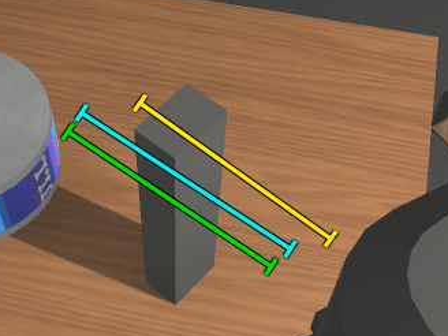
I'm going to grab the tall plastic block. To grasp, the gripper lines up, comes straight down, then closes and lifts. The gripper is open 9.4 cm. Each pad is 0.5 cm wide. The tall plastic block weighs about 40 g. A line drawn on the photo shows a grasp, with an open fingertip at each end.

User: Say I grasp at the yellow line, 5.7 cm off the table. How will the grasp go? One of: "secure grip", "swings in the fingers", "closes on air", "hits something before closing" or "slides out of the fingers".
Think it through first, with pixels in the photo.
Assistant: Open fingertips: (139, 103) and (330, 238)
Way in: clear.
Between the pads: nothing. They close 0.8 cm to the side of it.
Answer: closes on air
